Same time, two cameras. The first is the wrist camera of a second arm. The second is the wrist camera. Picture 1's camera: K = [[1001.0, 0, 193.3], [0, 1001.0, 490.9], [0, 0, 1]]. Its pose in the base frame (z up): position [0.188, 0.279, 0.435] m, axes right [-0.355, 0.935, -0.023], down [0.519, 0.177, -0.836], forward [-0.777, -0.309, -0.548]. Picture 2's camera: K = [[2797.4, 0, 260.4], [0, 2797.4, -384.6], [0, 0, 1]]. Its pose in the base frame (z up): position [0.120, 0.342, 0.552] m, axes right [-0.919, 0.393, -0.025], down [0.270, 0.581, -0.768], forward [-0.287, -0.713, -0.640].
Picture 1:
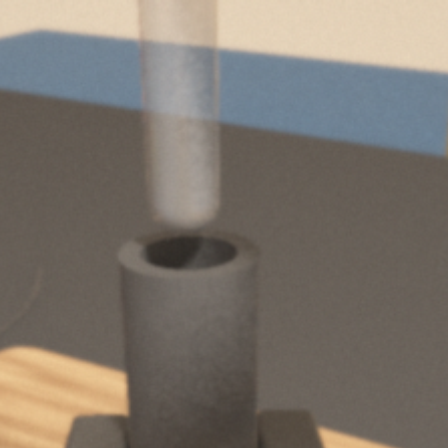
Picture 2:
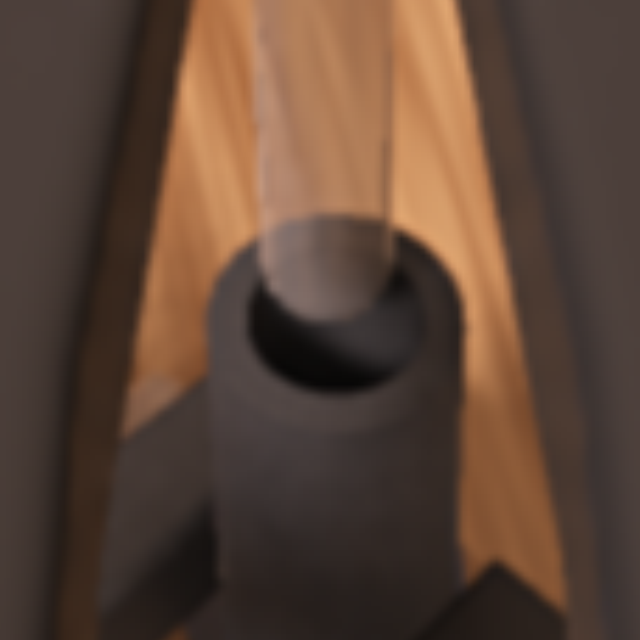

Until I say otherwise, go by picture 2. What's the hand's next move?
It's lined up and straight, so slide it straight in.
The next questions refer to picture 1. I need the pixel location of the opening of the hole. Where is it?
(188, 252)
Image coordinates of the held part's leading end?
(184, 232)
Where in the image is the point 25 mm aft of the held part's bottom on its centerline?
(177, 15)
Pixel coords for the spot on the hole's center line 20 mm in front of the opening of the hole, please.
(184, 87)
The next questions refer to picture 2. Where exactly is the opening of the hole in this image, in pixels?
(336, 318)
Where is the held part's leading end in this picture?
(327, 294)
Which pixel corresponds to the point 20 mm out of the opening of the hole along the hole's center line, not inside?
(334, 131)
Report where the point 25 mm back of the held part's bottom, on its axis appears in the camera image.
(324, 48)
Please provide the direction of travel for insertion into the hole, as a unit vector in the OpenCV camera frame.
[0.02, 0.77, 0.64]
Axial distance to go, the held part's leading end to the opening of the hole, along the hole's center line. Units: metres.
0.0027 m
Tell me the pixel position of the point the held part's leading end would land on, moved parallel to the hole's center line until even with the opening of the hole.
(327, 318)
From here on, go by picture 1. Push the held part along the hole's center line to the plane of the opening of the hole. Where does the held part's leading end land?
(185, 253)
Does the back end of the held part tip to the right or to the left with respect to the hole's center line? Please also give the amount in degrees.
Left, 0.4 deg
